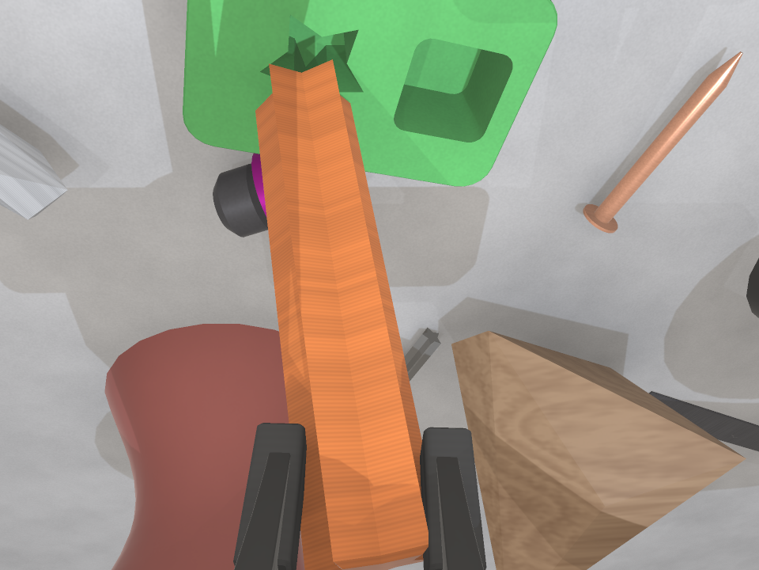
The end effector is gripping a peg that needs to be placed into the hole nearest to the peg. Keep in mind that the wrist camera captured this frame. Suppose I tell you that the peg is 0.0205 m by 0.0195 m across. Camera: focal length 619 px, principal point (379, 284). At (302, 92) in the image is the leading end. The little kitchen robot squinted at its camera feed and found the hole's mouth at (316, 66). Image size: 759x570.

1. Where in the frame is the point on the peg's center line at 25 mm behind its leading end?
(317, 184)
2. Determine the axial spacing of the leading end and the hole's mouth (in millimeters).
2 mm
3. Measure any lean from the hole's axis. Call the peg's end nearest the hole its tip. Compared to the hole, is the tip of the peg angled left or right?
Left.
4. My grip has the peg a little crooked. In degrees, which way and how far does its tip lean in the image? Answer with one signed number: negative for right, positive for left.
6°
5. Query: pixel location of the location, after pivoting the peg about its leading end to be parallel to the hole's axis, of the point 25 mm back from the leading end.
(302, 161)
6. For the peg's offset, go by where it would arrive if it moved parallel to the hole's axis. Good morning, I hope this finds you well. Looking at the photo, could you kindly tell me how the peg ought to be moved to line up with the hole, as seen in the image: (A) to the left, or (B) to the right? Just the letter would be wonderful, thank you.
B
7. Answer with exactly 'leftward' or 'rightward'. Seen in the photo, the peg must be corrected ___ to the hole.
rightward
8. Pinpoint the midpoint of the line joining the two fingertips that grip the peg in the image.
(364, 442)
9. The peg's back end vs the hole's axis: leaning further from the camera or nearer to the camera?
further
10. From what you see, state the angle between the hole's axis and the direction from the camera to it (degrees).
27°
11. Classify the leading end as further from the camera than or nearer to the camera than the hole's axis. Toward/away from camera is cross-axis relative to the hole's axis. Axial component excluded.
further
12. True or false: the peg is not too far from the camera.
False
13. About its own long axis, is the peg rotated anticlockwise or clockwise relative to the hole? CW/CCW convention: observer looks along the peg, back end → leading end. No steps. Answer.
anticlockwise
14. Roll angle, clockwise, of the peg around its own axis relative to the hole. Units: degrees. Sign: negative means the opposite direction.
-13
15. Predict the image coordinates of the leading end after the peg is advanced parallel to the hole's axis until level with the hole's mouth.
(302, 86)
